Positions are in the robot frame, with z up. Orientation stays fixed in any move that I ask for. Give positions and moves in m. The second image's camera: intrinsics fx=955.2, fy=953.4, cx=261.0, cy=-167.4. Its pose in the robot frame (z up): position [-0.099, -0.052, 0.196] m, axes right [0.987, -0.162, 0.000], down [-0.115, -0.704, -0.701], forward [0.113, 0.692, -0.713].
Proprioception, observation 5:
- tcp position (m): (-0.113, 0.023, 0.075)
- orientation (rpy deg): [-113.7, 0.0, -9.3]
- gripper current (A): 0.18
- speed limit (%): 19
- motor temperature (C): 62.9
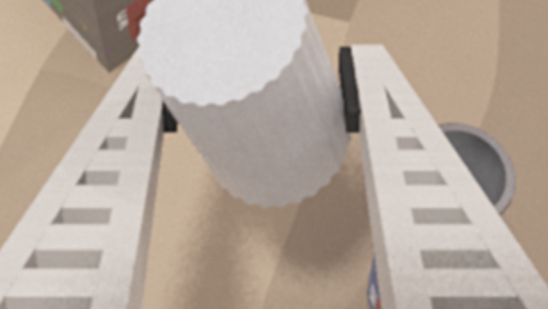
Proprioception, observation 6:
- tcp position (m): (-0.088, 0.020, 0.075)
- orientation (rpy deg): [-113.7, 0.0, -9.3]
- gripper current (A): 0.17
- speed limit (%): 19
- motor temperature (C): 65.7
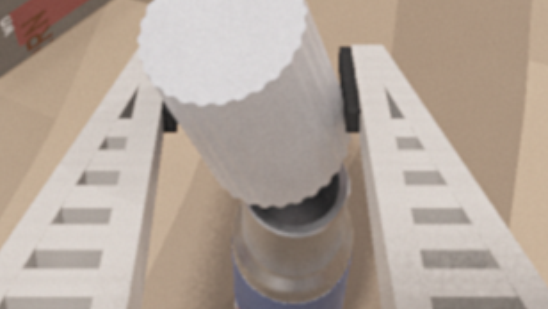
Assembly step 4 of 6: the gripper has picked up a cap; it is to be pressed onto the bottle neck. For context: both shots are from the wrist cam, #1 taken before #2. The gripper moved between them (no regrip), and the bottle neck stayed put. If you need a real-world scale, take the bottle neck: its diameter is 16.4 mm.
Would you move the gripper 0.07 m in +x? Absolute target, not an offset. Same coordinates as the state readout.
(-0.018, 0.020, 0.075)
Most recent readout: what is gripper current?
0.17 A
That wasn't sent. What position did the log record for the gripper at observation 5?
(-0.113, 0.023, 0.075)
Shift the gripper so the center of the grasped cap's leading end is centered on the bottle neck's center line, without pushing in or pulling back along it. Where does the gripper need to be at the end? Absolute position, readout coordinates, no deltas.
(-0.085, 0.019, 0.075)
